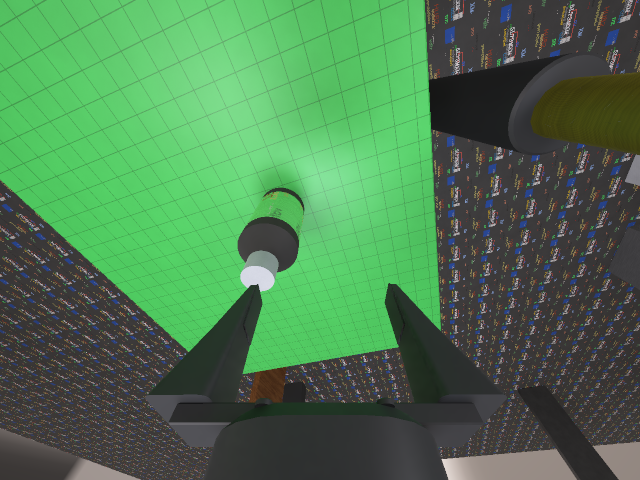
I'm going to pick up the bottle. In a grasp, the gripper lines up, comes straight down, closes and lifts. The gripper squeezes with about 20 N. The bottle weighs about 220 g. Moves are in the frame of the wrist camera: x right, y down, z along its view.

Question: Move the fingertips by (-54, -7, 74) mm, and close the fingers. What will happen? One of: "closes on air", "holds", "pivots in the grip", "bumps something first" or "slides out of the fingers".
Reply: holds

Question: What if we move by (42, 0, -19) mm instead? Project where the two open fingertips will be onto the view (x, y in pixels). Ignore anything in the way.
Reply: (335, 303) and (483, 302)

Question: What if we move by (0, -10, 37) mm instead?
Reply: (273, 268) and (371, 268)

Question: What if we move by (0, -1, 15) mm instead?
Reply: (266, 286) and (378, 285)

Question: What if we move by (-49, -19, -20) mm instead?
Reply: (148, 264) and (296, 263)

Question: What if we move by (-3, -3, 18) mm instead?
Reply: (263, 282) and (373, 281)

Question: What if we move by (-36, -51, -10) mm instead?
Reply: (188, 201) and (323, 199)

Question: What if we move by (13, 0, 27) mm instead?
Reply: (289, 284) and (393, 283)

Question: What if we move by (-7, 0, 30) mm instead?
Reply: (262, 283) and (364, 283)
